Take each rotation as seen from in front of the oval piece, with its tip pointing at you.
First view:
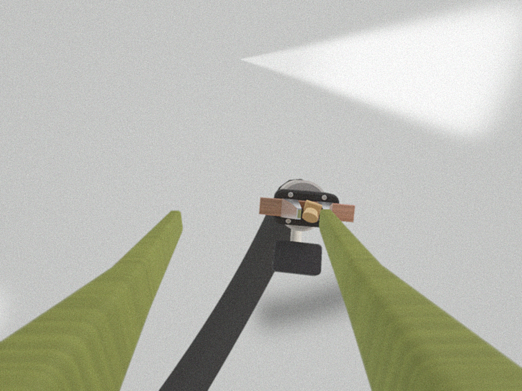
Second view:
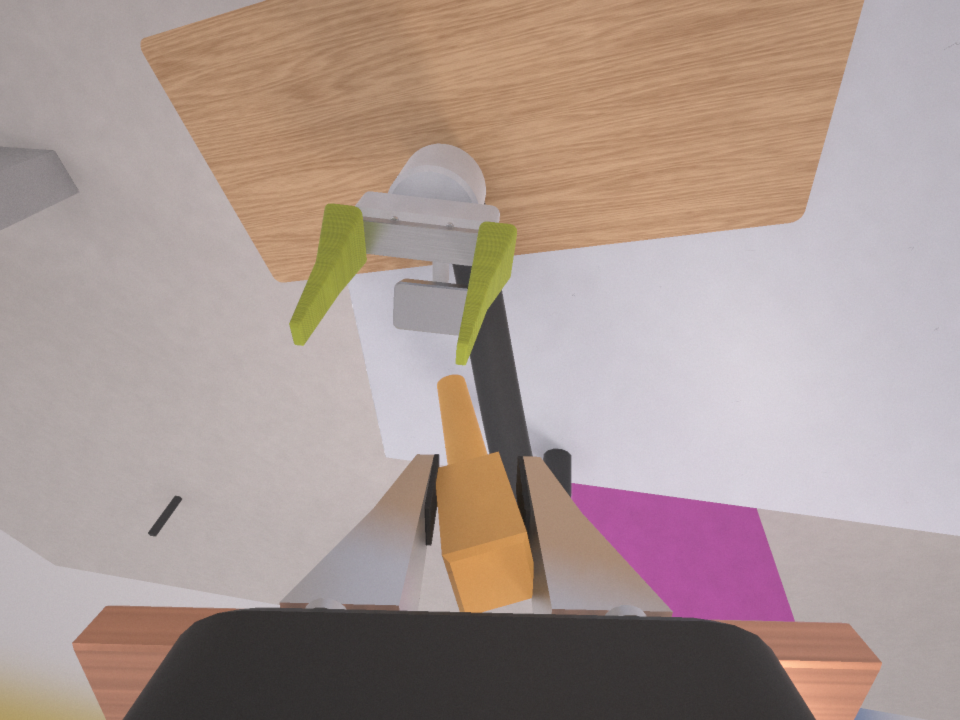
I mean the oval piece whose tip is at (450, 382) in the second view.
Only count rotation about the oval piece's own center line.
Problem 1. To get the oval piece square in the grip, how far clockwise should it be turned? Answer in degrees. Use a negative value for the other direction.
-13
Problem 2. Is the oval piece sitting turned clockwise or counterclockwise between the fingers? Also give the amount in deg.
13 degrees clockwise
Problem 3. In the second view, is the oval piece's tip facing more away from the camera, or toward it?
away
